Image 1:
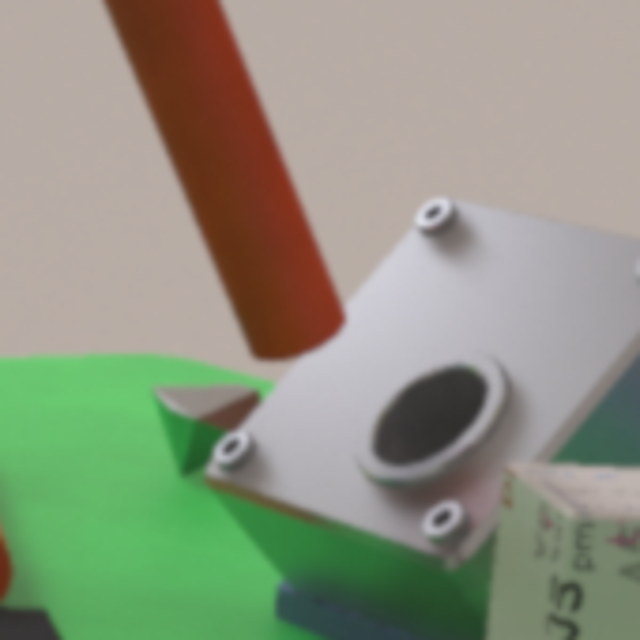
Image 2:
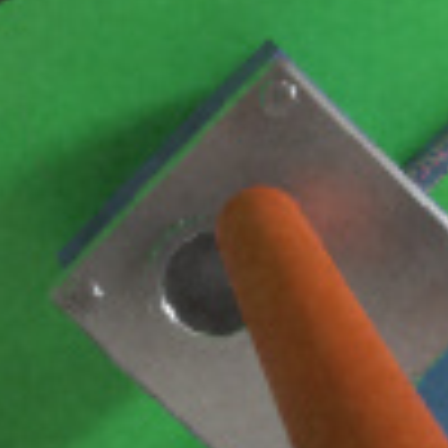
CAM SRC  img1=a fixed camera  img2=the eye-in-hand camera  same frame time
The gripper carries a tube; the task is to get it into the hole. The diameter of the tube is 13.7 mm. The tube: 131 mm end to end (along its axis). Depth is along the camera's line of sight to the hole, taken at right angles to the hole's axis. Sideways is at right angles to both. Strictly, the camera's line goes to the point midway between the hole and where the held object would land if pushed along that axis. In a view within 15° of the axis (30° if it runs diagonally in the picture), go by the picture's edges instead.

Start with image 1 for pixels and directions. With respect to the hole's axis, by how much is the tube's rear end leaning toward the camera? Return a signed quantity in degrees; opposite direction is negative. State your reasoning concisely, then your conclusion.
If it were straight, the tube would be seen about 59° from end-on
It's seen about 65° from end-on
Its rear end leans 65 - 59 = 6° away from the camera, so its leading end points toward the camera
=> -6
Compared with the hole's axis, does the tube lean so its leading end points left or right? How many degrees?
14° left
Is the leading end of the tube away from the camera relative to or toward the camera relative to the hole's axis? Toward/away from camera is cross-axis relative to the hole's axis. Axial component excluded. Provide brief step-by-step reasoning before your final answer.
Leading end at (298, 333), hole at (428, 414)
Gap along the axis ≈ 14.6 mm
Pushed straight in, it lands at (354, 407)
Its miss has a component of 51.3 px away from the camera
Scale that way ≈ 4.12 px/mm
Offset = 51.3 / 4.12 = 12.5 mm
=> away
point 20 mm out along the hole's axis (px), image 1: (350, 311)
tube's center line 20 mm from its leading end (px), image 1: (244, 204)
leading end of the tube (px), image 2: (259, 229)
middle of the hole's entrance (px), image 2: (213, 286)
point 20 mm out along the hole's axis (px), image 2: (203, 312)
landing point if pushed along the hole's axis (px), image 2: (262, 217)
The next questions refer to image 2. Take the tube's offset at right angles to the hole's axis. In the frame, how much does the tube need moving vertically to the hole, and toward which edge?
11.6 mm, toward the bottom edge
